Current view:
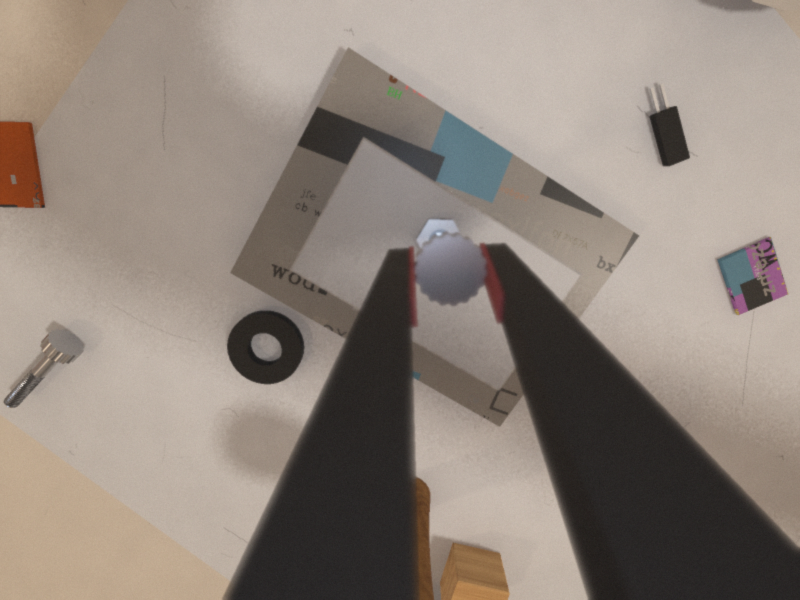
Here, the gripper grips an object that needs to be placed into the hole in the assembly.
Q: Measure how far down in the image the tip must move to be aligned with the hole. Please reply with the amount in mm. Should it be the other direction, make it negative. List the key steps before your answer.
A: Tip at (439, 243), hole at (440, 240)
Gap along the axis ≈ 10.8 mm
Pushed straight in, it lands at (437, 238)
Its miss has a component of 2.1 px up in the image
Scale that way ≈ 3.37 px/mm
Offset = 2.1 / 3.37 = 0.6 mm
=> 0.6
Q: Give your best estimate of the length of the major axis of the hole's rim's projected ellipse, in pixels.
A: 23 px
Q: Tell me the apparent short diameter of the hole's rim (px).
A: 22 px
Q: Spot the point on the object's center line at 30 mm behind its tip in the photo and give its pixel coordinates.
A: (447, 262)
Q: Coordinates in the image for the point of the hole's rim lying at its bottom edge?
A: (439, 251)
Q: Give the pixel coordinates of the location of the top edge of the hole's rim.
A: (440, 229)
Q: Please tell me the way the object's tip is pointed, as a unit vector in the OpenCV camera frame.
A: [0.02, -0.25, 0.97]
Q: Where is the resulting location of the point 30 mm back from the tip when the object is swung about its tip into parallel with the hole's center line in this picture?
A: (447, 262)
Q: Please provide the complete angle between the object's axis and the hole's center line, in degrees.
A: 0°
